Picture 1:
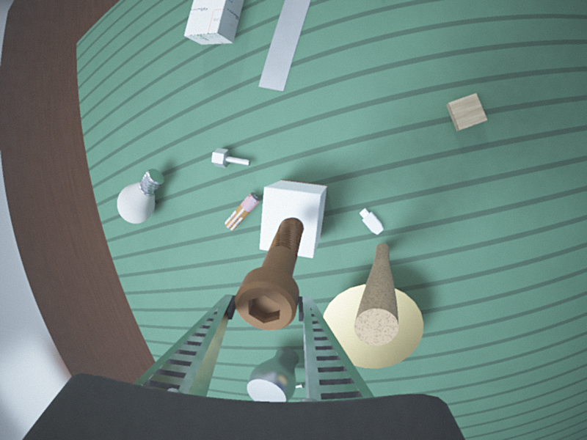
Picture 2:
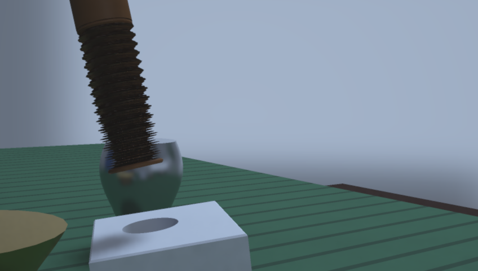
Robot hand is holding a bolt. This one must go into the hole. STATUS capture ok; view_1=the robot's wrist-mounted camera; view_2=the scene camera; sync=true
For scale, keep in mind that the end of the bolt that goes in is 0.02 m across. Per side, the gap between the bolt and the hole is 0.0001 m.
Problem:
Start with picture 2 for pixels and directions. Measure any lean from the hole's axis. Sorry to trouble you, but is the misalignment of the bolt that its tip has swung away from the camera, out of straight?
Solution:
No
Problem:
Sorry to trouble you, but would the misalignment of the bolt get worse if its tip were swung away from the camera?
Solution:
No
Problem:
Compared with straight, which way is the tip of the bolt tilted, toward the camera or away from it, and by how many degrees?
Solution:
Toward the camera, 8°
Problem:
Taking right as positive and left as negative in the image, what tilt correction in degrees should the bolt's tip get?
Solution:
-5°
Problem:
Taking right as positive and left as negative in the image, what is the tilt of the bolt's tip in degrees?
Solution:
5°
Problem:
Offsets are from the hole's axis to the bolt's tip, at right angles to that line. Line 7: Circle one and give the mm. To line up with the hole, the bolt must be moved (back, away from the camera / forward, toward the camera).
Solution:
Back, away from the camera, 6.1 mm
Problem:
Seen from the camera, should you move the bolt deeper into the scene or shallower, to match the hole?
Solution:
Deeper
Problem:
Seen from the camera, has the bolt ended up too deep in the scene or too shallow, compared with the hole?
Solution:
Too shallow
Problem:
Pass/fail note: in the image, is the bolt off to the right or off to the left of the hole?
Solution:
Off to the left
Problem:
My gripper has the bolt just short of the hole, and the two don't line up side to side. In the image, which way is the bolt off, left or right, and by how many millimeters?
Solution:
Left, 2.2 mm
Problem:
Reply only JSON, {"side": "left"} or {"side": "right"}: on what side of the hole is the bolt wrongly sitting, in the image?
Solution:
{"side": "left"}
